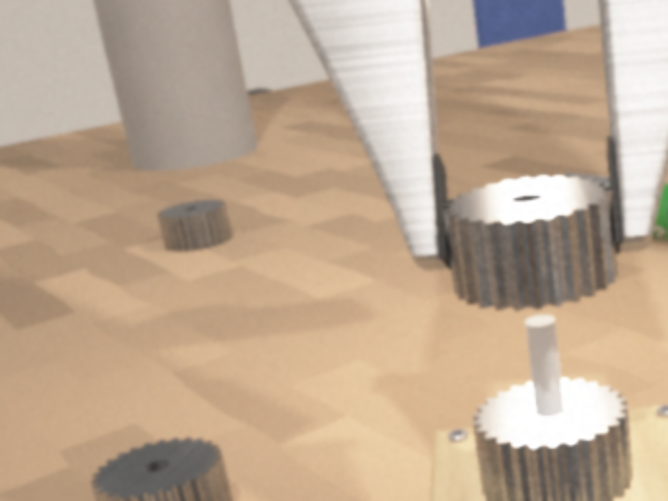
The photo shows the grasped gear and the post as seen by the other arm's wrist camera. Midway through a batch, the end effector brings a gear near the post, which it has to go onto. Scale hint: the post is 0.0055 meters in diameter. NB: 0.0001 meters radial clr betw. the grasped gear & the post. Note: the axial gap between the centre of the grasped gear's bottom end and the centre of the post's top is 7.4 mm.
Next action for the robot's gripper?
It's lined up and straight, so slide it straight on.
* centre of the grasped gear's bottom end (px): (535, 281)
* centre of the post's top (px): (540, 320)
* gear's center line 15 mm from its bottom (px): (526, 199)
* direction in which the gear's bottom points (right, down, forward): [0.11, 0.91, 0.41]
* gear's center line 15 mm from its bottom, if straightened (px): (527, 199)
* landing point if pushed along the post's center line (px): (540, 320)
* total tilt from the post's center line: 0°
